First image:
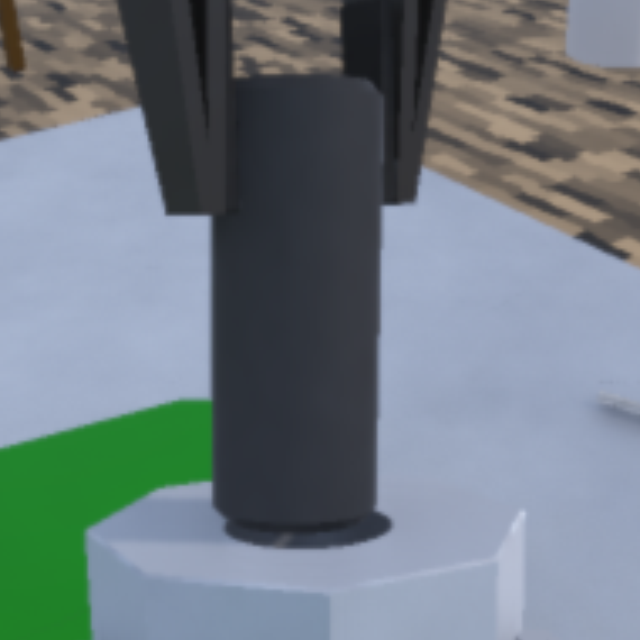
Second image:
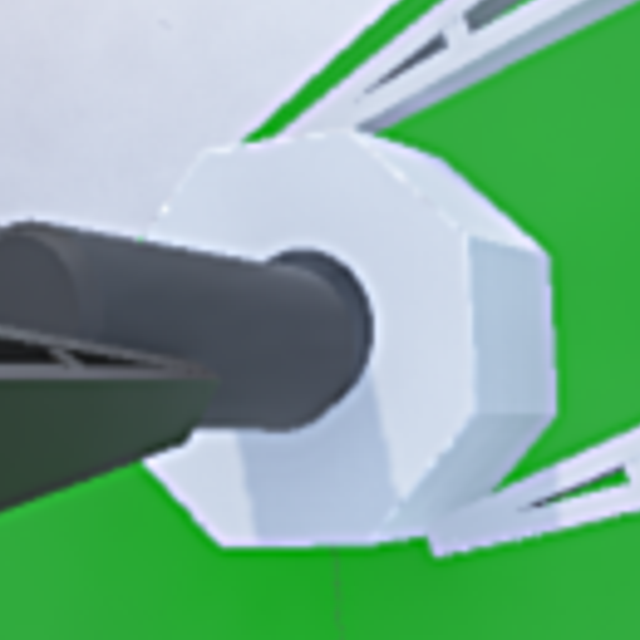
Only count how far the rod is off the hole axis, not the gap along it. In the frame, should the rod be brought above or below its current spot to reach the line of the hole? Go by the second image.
Above
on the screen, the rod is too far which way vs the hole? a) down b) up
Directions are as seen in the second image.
a
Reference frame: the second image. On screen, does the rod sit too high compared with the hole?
No
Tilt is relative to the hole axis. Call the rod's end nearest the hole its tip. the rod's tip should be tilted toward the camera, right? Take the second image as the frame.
no
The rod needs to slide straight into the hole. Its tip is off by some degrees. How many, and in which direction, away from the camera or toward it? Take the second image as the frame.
2.3 degrees, toward the camera.
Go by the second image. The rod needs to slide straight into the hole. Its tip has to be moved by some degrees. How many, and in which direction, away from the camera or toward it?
2.3 degrees, away from the camera.
